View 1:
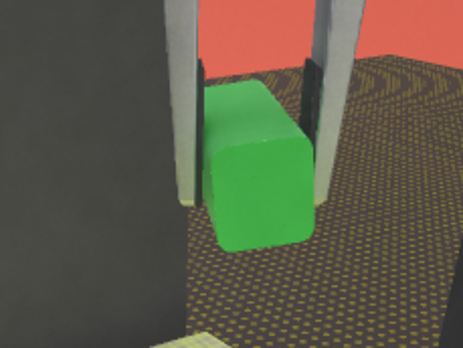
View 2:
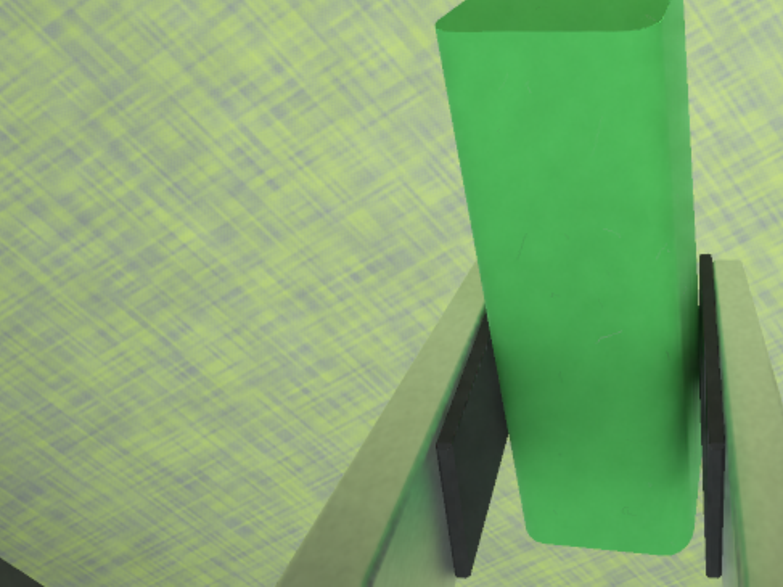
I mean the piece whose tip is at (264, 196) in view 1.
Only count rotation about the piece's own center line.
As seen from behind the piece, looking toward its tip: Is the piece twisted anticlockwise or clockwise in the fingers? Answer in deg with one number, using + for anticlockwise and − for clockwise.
-7
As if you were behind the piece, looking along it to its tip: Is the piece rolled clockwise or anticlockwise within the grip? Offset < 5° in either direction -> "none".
Clockwise
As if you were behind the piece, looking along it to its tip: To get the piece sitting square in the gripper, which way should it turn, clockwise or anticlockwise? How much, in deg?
Anticlockwise, 7°
